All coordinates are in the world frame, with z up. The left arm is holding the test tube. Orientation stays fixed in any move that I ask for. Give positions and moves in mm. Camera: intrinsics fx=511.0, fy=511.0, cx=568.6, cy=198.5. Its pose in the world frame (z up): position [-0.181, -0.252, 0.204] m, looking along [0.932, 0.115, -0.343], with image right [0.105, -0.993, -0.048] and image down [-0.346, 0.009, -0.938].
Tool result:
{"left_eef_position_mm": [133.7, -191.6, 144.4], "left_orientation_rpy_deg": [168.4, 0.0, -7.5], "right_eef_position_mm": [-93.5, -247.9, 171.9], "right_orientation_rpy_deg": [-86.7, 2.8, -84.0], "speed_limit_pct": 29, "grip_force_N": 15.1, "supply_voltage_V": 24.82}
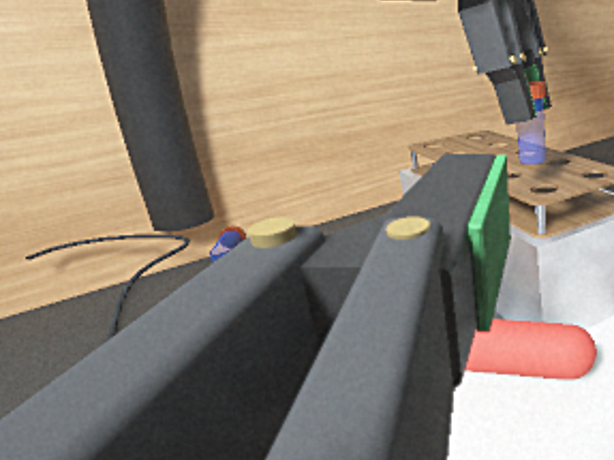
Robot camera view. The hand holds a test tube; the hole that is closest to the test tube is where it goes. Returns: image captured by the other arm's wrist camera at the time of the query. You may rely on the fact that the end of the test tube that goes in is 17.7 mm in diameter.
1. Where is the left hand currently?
[133.7, -191.6, 144.4]
